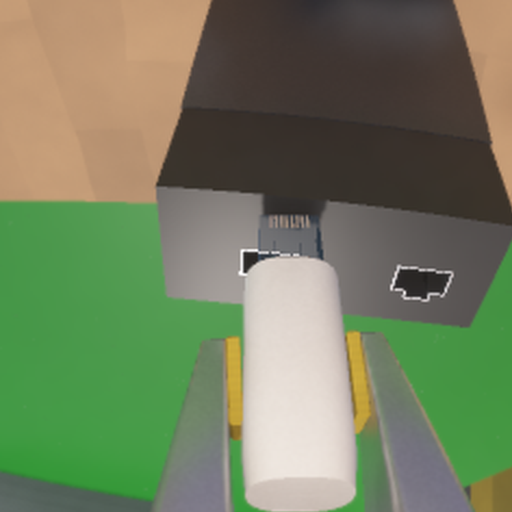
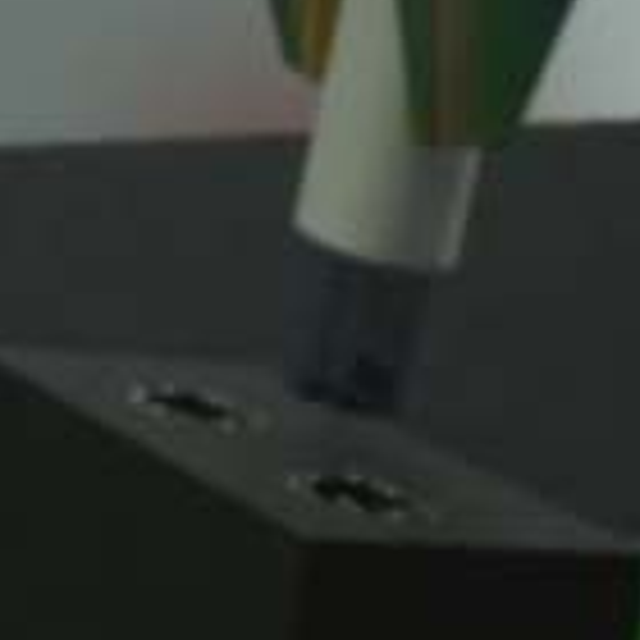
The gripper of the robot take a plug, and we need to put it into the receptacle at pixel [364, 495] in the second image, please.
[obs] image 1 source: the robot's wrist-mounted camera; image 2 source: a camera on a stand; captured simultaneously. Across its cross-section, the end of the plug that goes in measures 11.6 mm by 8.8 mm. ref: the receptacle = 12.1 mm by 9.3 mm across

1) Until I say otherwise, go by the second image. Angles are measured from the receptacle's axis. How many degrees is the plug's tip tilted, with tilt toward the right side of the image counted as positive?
-4°
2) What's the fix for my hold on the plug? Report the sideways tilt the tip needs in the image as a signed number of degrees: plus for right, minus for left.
4°
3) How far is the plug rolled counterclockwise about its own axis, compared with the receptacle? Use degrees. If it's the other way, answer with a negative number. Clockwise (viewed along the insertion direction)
2
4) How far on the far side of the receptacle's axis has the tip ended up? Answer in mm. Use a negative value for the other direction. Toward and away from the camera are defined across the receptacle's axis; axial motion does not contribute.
33.6
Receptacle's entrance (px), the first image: [421, 281]
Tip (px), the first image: [288, 226]
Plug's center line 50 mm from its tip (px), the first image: [299, 457]
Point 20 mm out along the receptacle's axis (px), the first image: [429, 354]
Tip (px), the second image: [340, 398]
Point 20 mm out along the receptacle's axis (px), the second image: [398, 268]
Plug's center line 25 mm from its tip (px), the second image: [394, 147]
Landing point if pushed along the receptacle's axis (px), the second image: [336, 422]
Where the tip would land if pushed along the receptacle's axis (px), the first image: [288, 219]
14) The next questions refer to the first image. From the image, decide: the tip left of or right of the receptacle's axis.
Left
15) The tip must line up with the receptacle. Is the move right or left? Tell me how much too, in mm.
Right, 27.5 mm
